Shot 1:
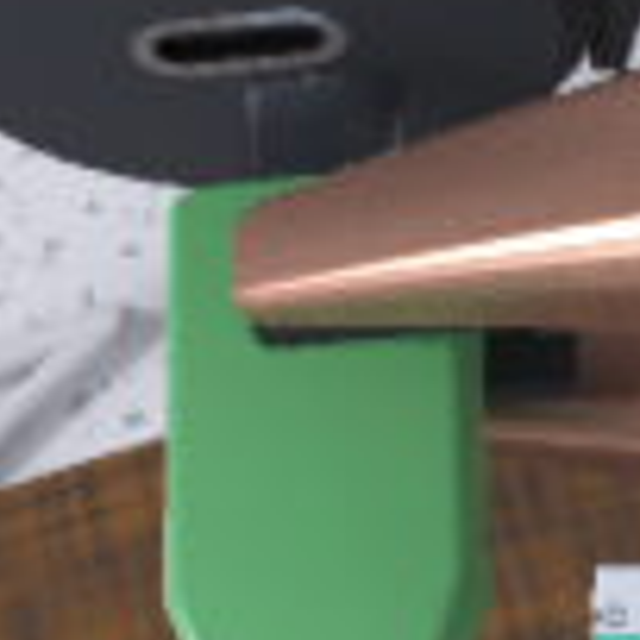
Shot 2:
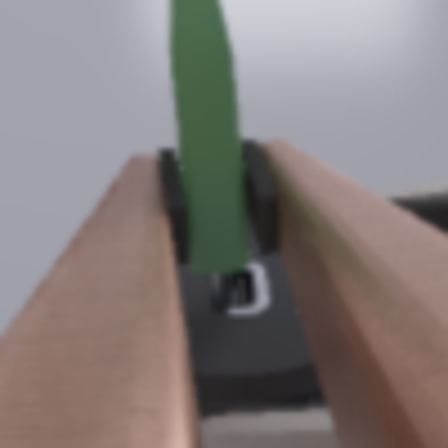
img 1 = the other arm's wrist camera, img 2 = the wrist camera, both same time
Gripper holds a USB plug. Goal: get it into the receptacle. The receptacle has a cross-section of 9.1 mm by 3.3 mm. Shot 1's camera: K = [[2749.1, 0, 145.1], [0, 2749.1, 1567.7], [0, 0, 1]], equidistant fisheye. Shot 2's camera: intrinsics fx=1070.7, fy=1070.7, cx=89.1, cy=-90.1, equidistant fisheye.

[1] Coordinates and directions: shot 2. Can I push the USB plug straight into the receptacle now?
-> No. Move the USB plug 2.2 mm right and 3.9 mm farther from the camera. Then push it straight in.

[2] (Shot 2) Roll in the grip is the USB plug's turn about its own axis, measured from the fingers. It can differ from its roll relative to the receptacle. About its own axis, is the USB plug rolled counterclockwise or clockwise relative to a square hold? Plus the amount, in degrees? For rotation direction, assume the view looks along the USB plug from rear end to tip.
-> 3.2° clockwise
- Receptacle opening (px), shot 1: (239, 43)
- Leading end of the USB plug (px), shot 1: (321, 87)
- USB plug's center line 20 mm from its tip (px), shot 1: (325, 426)
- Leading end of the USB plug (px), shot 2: (221, 293)
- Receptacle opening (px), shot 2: (241, 287)
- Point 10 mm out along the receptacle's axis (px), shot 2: (237, 209)
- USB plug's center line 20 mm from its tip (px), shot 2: (207, 125)
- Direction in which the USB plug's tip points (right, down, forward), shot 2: [0.12, 0.97, 0.21]
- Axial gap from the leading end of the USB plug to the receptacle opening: 1.9 mm
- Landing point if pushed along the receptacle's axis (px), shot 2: (222, 307)
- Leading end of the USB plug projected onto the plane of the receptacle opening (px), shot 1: (322, 58)

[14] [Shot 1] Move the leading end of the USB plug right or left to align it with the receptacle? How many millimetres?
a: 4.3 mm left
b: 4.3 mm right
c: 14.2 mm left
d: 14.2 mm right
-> a

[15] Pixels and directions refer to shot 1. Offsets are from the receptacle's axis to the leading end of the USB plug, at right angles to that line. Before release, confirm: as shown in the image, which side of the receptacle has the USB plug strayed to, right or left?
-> Right
